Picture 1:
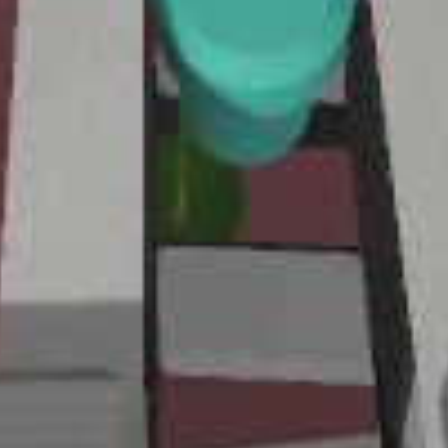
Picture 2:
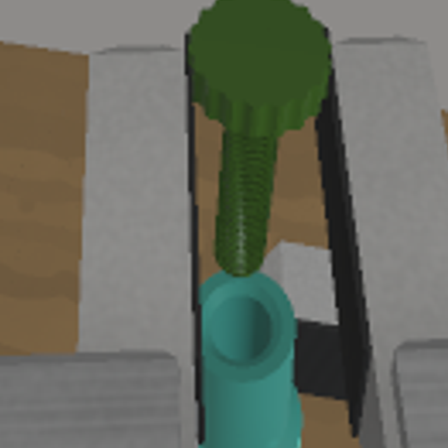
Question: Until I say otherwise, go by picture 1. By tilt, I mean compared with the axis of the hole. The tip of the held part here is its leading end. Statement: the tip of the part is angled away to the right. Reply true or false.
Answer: true
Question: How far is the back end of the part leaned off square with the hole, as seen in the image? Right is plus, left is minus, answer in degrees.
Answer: -5°
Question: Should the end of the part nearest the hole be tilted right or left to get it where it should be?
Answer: left
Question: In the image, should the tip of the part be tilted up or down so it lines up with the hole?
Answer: down
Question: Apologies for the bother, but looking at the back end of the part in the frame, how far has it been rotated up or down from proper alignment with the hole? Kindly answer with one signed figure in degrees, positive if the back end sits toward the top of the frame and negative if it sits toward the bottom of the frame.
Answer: -3°
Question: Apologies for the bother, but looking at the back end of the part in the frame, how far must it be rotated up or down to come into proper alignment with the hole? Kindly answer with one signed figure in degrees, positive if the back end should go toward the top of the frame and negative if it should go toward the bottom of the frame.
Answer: +3°
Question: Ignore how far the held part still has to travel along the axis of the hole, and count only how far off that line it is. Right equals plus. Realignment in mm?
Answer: 2.9 mm
